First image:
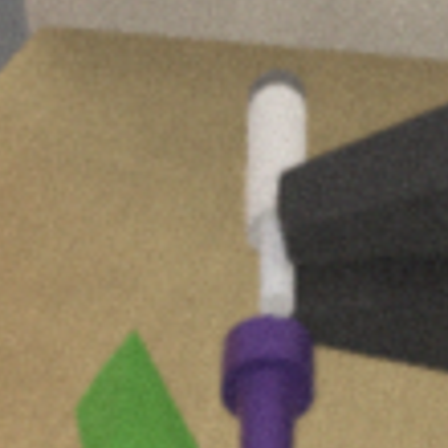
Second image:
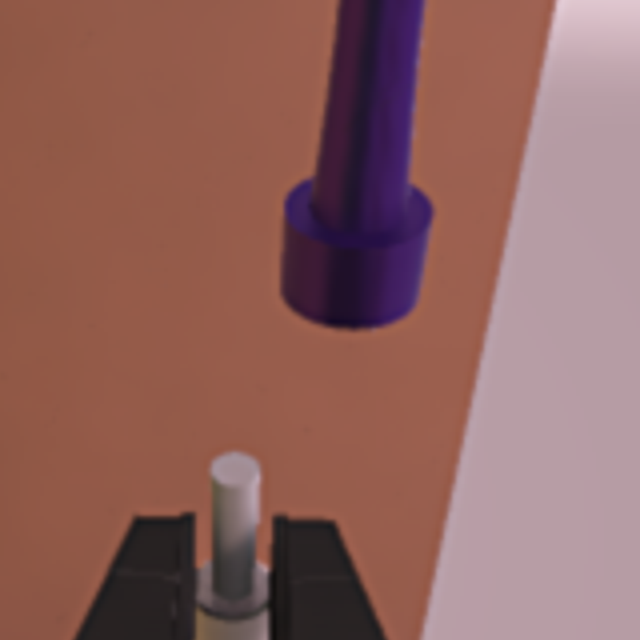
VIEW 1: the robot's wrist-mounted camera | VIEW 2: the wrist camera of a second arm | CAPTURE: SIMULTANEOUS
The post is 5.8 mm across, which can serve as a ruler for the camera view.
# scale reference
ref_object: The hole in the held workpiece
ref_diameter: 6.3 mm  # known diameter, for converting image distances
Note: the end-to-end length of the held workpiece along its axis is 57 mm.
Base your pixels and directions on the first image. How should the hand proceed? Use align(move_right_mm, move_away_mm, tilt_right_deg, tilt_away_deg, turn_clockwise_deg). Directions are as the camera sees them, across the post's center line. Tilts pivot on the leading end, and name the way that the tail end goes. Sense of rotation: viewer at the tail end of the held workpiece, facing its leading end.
align(1.3, 11.3, 0, 0, 0)
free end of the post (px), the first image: (276, 306)
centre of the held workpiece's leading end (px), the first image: (268, 350)
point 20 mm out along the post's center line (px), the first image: (275, 384)
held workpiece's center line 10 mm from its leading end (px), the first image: (267, 395)
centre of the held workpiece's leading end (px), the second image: (348, 290)
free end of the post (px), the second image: (235, 469)
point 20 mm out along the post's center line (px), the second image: (238, 334)
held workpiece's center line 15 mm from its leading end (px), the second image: (364, 154)
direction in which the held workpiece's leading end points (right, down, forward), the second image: [0.02, 0.67, 0.74]
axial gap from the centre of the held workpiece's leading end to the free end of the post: 25 mm
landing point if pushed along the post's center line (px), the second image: (329, 463)
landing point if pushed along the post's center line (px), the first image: (269, 252)
